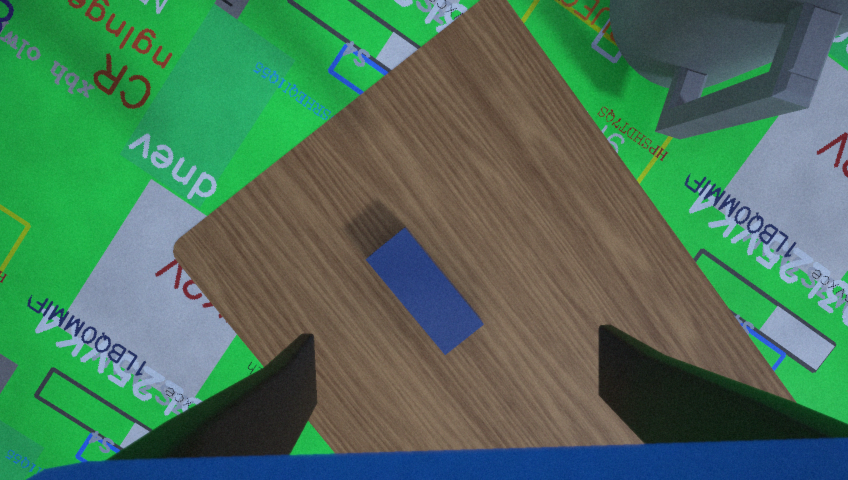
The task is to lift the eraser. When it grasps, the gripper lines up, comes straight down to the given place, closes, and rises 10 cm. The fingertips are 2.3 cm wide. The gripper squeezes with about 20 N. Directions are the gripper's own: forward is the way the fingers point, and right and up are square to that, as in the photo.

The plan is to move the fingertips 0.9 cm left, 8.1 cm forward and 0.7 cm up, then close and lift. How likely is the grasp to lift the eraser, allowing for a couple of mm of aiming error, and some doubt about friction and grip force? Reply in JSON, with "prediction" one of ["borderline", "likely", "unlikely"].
{"prediction": "likely"}

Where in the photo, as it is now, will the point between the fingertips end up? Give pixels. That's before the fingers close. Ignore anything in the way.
(425, 292)

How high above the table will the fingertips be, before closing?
0.4 cm

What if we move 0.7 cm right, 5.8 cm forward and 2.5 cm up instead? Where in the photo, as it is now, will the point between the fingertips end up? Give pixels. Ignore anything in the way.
(460, 260)

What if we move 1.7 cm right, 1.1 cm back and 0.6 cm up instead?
(517, 355)

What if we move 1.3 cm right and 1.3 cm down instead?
(500, 403)

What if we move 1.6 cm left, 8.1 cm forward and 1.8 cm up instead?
(410, 271)

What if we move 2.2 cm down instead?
(458, 432)

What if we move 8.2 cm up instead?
(451, 99)

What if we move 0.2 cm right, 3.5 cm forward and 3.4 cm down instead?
(457, 416)

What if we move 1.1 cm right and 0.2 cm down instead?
(492, 370)
